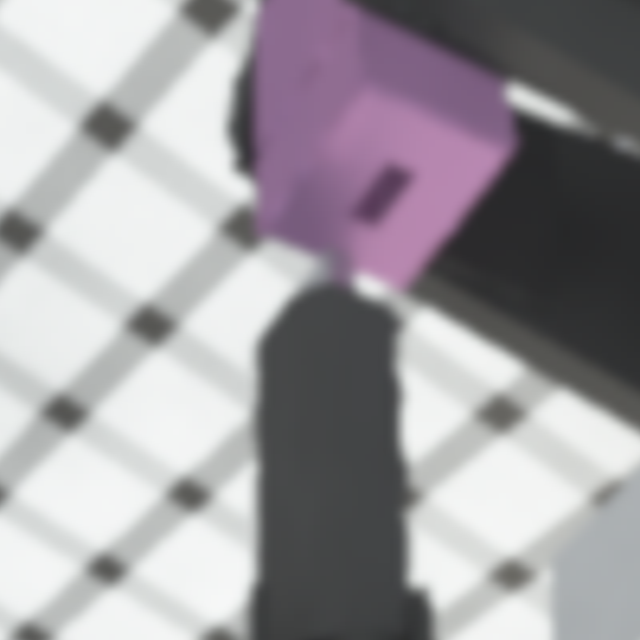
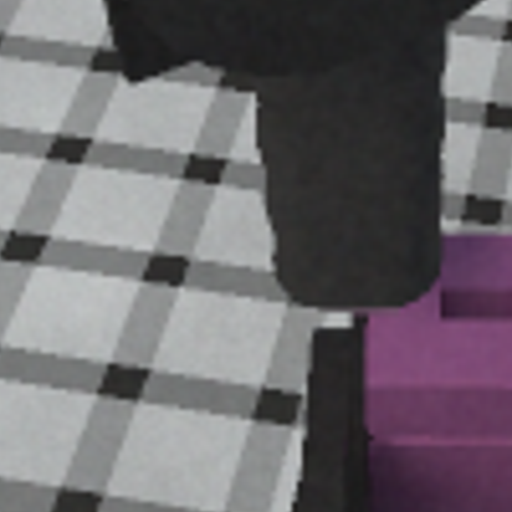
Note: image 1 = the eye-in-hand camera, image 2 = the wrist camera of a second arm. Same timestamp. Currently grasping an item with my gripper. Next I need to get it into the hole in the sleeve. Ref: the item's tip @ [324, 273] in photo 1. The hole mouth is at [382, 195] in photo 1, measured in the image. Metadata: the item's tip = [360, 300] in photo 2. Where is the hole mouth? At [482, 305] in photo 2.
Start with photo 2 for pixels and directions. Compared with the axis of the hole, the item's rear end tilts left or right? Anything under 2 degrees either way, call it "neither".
neither

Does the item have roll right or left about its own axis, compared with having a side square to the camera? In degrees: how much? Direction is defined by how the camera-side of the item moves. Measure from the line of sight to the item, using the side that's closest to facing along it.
5 degrees left

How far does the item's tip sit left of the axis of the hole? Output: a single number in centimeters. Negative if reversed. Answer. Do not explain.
0.75

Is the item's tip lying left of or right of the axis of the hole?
Left

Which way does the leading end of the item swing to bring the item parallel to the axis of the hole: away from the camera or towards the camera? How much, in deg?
0 degrees
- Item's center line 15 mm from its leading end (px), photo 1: [329, 444]
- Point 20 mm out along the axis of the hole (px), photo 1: [393, 431]
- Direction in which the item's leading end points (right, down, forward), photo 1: [-0.02, -0.82, 0.57]
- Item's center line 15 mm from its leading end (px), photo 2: [352, 156]
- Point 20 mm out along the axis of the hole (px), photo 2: [496, 103]
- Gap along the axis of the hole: 0.02 cm
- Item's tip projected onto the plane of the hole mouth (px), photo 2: [360, 302]
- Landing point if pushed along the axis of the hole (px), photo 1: [324, 271]
